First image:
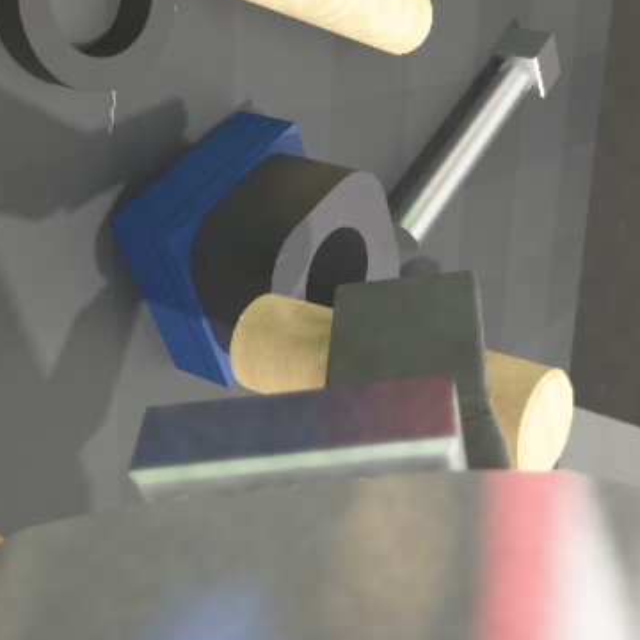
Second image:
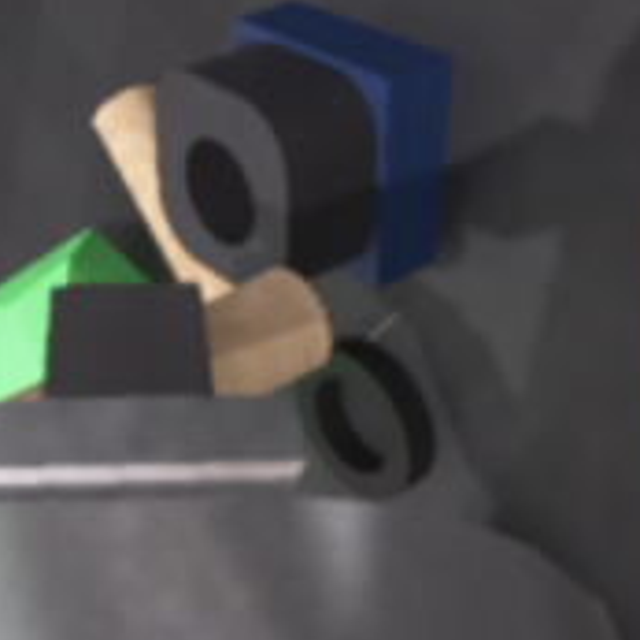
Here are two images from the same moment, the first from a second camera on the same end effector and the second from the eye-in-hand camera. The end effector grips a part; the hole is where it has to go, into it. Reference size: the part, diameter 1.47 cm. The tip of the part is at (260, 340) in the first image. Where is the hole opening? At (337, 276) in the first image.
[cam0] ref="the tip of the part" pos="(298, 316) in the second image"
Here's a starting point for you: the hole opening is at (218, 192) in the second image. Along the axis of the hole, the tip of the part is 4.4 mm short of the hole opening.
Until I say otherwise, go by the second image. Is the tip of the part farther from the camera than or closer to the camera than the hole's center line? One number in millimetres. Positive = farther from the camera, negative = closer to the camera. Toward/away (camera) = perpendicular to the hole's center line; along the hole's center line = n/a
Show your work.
The second image: tip at (298, 316), hole at (218, 192)
The first image: tip at (260, 340), hole at (337, 276)
Let g be the gap along the axis, d the offset away from the second image's camera, and s the offset downward in the second image
s ≈ 20.9 mm
In the second image it looks -4.3 mm out along the axis: 0.85 g + 0.53 d - 0.04 s = -4.3
In the first image it looks 12.5 mm across the axis (down is positive): -1.0 d - 0.05 s = 12.5
Solving: g = 4.4 mm, d = -13.5 mm
So: -13.5
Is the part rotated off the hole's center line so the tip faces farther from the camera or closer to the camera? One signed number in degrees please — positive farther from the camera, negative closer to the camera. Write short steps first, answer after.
If it were straight, the part would be seen about 57° from end-on
It's seen about 59° from end-on
Its rear end leans 59 - 57 = 2° farther from the camera, so its tip points closer to the camera
So: -2
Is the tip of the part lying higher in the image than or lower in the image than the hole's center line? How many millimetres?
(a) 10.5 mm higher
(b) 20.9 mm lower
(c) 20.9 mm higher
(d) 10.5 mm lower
b
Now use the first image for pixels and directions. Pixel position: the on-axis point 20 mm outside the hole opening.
(436, 305)
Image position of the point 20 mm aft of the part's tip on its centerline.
(367, 372)
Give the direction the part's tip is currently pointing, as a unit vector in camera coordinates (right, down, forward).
[-0.85, -0.18, 0.50]
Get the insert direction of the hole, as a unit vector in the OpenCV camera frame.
[-0.85, -0.22, 0.48]
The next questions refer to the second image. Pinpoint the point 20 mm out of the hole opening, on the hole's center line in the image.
(108, 235)
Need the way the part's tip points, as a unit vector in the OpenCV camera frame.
[0.82, -0.36, 0.44]
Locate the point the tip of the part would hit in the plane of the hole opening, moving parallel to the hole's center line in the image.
(322, 305)
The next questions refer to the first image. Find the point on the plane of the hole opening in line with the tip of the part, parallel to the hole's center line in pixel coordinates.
(238, 332)
